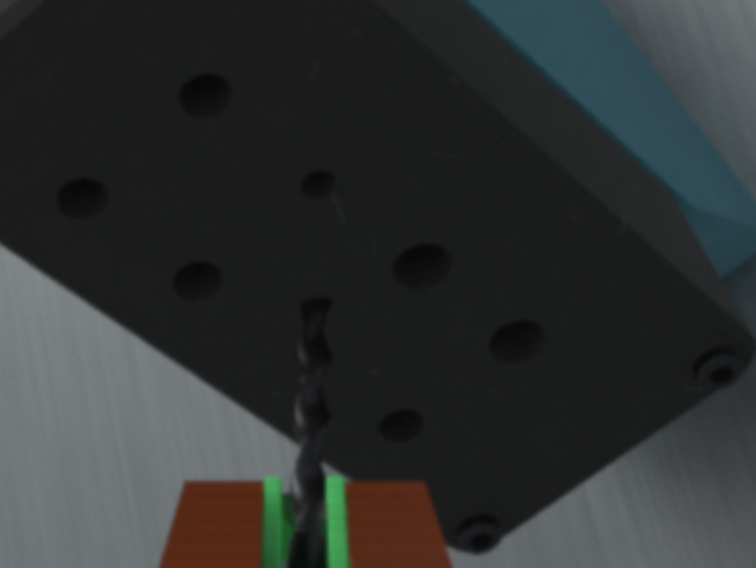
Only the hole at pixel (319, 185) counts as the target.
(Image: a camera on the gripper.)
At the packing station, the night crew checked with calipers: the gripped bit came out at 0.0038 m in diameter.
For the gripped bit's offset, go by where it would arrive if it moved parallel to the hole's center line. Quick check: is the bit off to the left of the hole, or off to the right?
It's off to the left.
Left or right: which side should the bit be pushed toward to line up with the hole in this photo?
right
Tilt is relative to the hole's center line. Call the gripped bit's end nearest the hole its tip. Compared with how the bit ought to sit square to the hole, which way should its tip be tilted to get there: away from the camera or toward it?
Toward it
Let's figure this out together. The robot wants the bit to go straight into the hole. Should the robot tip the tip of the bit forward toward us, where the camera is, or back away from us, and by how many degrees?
Forward toward us, 11 degrees.
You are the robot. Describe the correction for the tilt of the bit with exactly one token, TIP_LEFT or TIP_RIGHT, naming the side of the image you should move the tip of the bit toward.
TIP_LEFT
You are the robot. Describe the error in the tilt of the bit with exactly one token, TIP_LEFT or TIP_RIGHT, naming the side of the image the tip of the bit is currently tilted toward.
TIP_RIGHT
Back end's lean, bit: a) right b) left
b
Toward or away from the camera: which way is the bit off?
Away from the camera
